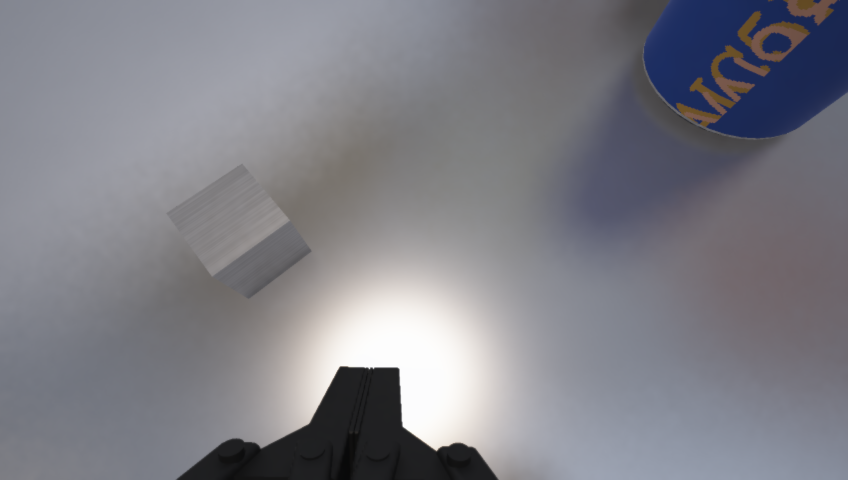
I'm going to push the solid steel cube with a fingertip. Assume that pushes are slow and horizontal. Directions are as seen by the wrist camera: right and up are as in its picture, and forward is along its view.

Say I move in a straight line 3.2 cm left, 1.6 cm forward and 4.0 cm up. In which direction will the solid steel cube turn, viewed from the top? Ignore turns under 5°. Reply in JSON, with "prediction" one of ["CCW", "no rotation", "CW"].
{"prediction": "CCW"}
